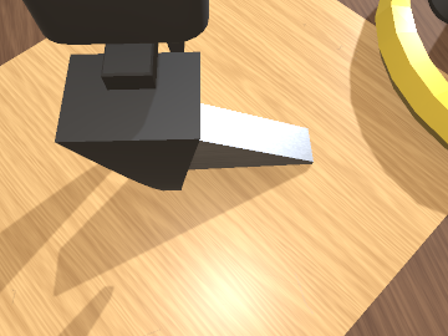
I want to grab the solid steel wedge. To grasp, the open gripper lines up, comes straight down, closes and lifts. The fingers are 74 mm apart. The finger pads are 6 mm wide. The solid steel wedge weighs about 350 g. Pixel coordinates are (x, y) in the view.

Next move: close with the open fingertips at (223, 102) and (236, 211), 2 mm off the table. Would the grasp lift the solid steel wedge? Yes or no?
Yes
